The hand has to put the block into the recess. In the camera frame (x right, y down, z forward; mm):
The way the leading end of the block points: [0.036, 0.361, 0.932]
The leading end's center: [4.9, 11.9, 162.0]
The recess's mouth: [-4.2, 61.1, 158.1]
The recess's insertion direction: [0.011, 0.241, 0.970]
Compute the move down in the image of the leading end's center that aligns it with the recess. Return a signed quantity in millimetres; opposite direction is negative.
+48.7
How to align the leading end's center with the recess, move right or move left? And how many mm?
Left, 9.2 mm
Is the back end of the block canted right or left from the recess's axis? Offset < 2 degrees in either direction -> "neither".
neither
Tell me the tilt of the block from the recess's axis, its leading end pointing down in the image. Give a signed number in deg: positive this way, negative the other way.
+7
